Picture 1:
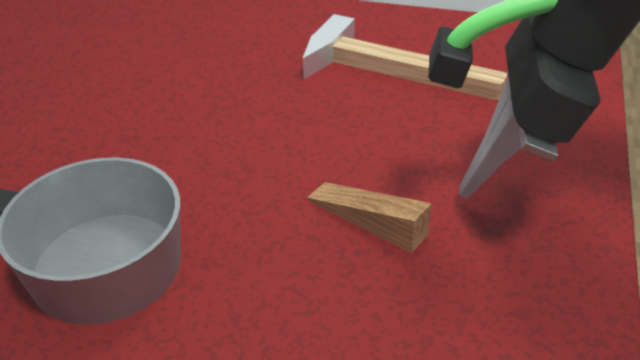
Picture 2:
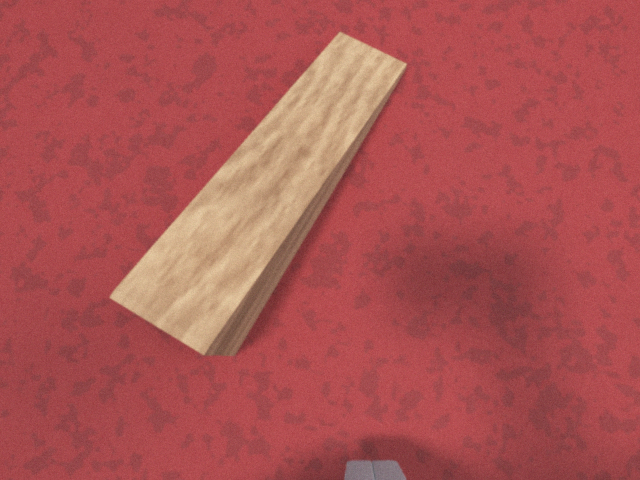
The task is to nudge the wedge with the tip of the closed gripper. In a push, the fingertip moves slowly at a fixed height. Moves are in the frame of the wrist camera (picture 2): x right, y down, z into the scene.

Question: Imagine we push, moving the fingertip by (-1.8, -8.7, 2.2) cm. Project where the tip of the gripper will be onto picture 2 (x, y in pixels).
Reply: (298, 113)

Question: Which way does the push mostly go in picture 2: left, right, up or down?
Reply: up

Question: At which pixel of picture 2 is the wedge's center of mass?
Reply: (262, 210)

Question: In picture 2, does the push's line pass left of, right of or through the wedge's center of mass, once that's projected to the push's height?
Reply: Right of it

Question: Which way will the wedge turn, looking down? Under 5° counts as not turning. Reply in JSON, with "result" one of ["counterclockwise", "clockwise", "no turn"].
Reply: {"result": "counterclockwise"}
